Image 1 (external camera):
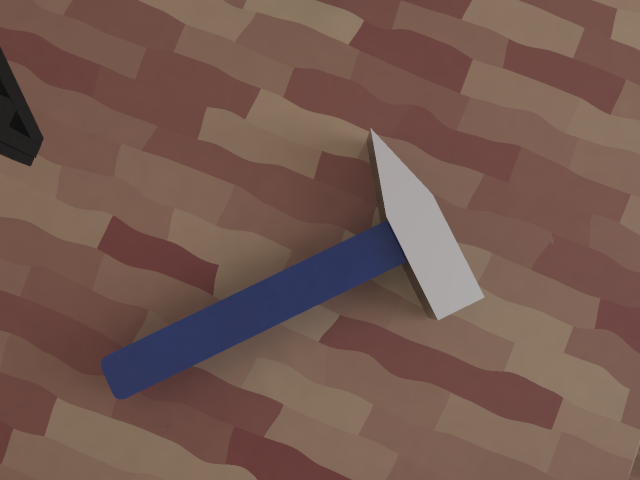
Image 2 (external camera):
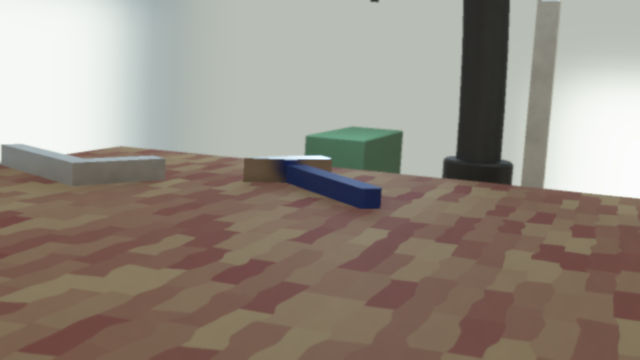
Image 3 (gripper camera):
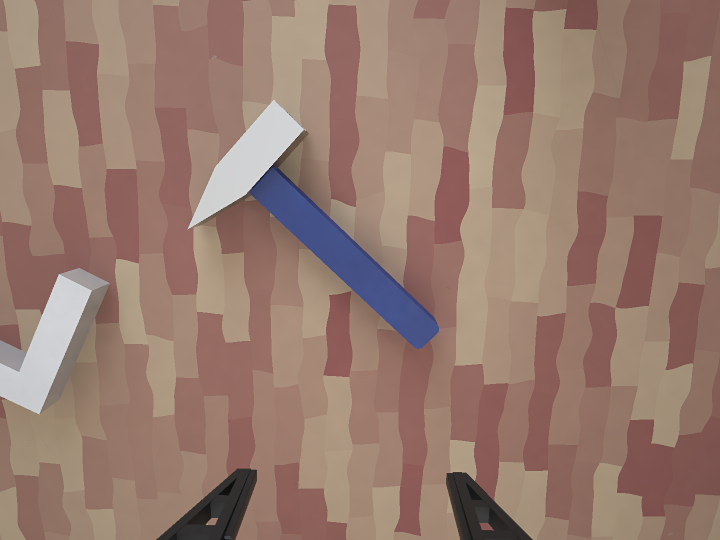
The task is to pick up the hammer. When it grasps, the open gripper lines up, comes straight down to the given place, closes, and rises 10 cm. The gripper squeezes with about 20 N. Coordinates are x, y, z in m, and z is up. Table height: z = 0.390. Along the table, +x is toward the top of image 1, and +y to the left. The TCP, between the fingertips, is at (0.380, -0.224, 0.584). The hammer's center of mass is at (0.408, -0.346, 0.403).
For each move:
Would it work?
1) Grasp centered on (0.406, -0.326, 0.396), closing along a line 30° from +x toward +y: Yes
